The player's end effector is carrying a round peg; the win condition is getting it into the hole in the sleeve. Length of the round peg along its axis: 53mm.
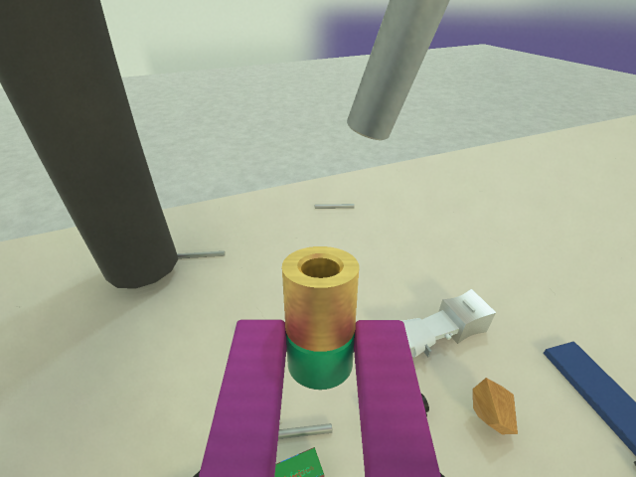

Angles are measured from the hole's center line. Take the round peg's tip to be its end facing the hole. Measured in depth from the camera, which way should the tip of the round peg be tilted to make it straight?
Toward the camera
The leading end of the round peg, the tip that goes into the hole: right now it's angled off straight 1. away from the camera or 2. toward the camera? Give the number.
1
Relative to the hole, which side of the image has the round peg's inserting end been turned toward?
Left
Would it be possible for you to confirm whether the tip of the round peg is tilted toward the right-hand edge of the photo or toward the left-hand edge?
It is tilted toward the left-hand edge.
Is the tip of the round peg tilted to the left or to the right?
The tip is tilted to the left.
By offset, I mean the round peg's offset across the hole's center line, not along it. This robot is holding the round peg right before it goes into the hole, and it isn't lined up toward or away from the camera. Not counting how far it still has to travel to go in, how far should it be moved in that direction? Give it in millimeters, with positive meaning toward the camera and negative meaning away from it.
-3 mm
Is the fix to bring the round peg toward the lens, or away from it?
Away from the lens, 3 mm.
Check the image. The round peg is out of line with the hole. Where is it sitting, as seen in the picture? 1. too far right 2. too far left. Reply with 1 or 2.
1
